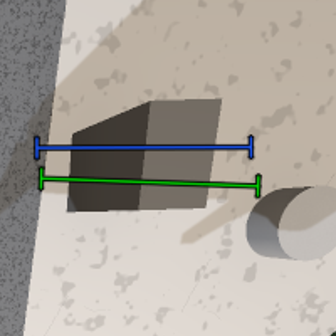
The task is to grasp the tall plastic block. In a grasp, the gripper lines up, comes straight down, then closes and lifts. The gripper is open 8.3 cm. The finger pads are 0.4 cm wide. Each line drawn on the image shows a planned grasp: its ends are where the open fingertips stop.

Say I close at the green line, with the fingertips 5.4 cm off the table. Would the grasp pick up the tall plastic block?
Yes
